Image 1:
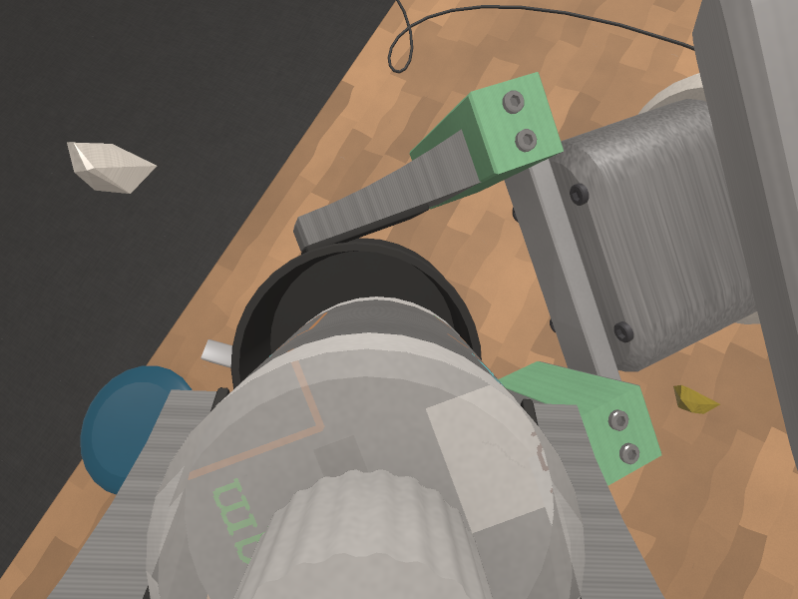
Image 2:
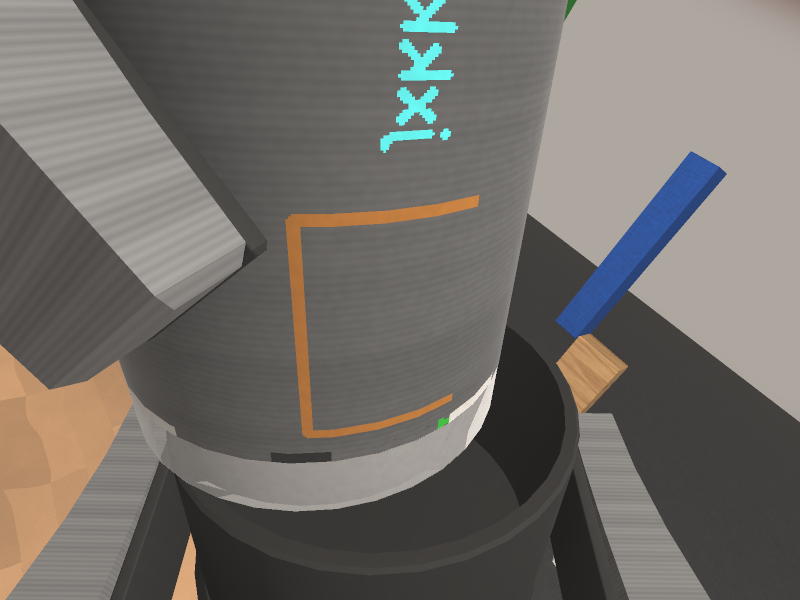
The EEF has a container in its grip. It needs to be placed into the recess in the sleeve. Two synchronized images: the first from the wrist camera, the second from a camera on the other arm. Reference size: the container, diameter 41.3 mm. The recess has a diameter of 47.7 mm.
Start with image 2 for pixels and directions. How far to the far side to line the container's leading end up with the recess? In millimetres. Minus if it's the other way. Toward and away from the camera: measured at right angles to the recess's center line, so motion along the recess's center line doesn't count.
+1.4

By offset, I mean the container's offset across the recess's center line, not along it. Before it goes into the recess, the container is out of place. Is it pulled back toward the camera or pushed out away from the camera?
Pulled back

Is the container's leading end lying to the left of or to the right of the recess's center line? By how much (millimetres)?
Left, 6.8 mm

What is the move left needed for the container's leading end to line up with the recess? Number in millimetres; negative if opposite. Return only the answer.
-6.8
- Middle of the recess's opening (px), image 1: [357, 368]
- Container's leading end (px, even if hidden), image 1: [377, 398]
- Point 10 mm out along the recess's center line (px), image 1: [354, 381]
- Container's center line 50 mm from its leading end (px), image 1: [369, 548]
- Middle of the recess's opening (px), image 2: [377, 378]
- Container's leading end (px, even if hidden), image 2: [323, 375]
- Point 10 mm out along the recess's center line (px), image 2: [379, 314]
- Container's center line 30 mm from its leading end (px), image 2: [313, 126]
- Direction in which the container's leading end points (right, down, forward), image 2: [-0.05, 0.85, 0.52]
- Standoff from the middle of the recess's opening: 2.0 mm
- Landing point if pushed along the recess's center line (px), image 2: [324, 386]
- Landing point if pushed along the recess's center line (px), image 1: [377, 395]
